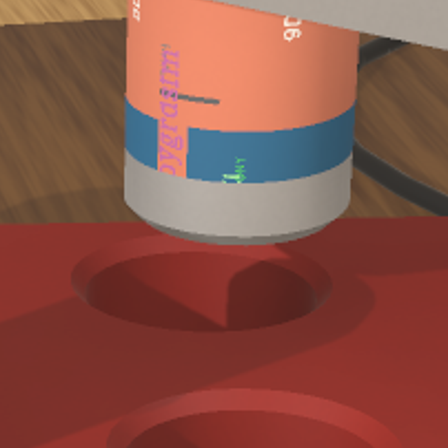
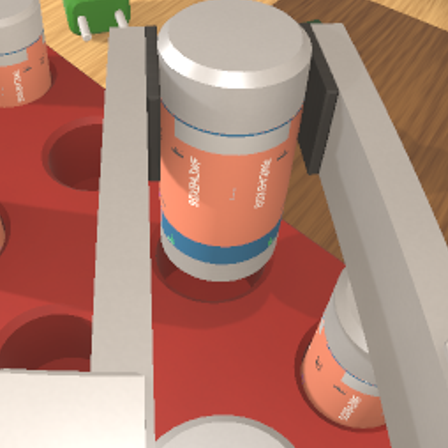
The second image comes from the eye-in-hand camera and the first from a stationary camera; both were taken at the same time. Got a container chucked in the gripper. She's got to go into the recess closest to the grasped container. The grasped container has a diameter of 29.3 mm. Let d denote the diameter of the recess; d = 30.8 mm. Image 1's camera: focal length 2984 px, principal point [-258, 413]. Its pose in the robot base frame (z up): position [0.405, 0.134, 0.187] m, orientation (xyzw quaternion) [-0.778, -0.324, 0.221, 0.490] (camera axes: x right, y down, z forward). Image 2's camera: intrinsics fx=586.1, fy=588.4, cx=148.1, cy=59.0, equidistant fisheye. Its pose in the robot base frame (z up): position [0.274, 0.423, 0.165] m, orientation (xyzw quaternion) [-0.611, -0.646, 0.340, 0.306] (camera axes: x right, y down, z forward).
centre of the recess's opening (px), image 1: [200, 280]
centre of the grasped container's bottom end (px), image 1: [235, 209]
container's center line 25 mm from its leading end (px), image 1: [242, 28]
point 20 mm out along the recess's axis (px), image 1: [206, 140]
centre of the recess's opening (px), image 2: [211, 249]
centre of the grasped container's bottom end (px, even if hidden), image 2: [218, 238]
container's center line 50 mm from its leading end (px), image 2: [232, 83]
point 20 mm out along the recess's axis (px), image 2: [216, 202]
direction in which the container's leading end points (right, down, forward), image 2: [0.03, 0.82, 0.58]
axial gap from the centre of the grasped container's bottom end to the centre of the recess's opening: 11 mm
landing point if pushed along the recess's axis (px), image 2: [215, 262]
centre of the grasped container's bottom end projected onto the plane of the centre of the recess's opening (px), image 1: [232, 287]
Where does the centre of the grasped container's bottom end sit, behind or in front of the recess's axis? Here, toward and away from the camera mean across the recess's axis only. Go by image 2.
in front
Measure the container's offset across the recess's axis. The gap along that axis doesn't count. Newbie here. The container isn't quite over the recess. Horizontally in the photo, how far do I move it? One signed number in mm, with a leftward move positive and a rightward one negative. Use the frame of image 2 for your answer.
+1 mm
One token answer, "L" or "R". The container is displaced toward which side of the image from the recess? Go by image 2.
R
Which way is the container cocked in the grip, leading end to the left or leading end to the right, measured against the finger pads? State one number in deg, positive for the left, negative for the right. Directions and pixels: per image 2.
-1
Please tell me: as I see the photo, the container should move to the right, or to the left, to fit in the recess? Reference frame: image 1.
To the left
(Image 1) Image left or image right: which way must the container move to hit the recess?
Image left
